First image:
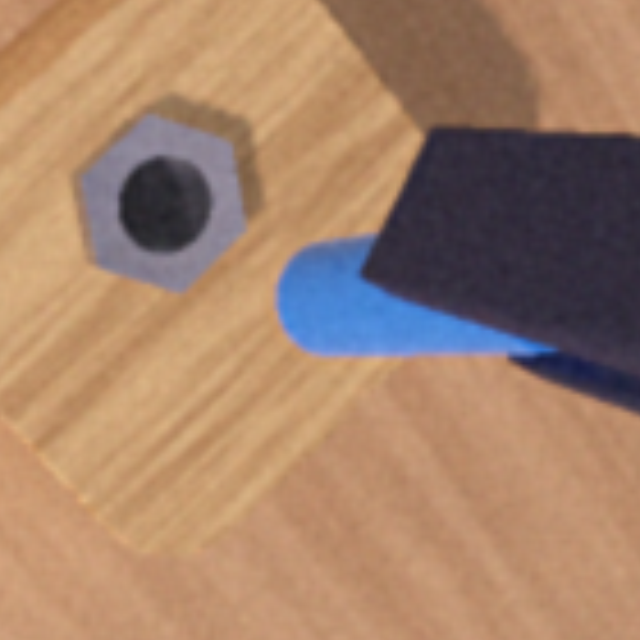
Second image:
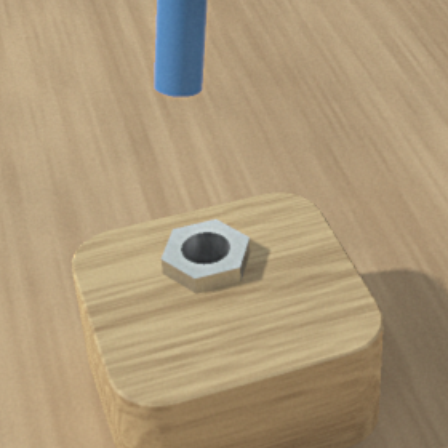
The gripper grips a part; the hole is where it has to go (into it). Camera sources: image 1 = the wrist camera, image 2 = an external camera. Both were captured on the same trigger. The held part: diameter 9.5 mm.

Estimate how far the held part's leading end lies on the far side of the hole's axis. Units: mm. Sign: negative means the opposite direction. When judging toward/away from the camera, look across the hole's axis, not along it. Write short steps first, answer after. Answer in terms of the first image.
The first image: tip at (328, 298), hole at (165, 204)
The second image: tip at (178, 86), hole at (205, 248)
Let g be the gap along the axis, d the offset away from the first image's camera, and s the offset downward in the first image
s ≈ 3.5 mm
In the first image it looks 15.0 mm out along the axis: 0.35 g + 0.94 d - 0.03 s = 15.0
In the second image it looks 31.9 mm out along the axis: 0.76 g - 0.48 d - 0.44 s = 31.9
Solving: g = 43.8 mm, d = -0.3 mm
Answer: -0.3

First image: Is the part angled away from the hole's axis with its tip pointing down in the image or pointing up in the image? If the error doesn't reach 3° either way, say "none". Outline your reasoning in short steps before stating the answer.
Tip at (328, 298)
10 mm back along its center line: (389, 293)
If it were straight, that would be at (385, 318)
The difference has a component of 25.7 px up in the image
At about 13.31 px/mm, that's 25.7 / 13.31 = 1.9 mm
Its rear end leans asin(1.9 / 10) = 11° that way, so its tip points down in the image
Answer: down

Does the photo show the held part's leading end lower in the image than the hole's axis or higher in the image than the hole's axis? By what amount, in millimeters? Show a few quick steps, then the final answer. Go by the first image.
Tip at (328, 298), hole at (165, 204)
Gap along the axis ≈ 43.9 mm
Pushed straight in, it lands at (152, 233)
Its miss has a component of 31.7 px down in the image
Scale that way ≈ 9.17 px/mm
Offset = 31.7 / 9.17 = 3.5 mm
Answer: lower, 3.5 mm
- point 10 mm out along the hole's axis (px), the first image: (198, 214)
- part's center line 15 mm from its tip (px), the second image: (181, 14)
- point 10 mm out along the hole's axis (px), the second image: (202, 213)
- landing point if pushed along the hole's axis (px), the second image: (193, 255)

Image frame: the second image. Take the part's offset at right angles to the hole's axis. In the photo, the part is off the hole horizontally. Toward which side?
The left side

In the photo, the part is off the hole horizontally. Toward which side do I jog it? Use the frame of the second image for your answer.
The right side
